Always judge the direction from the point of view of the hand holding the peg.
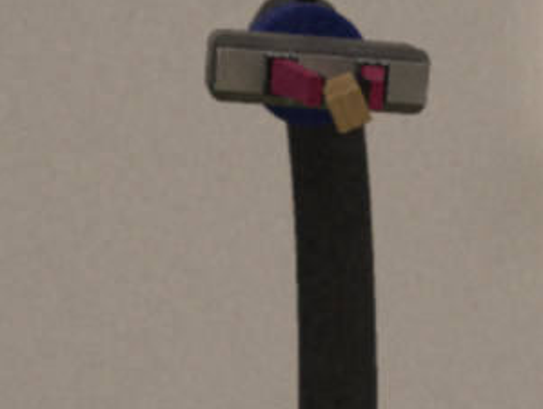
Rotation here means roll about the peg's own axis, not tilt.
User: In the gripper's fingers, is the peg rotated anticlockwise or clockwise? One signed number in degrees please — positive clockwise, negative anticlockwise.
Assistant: 27
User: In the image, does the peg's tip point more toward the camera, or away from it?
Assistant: Toward
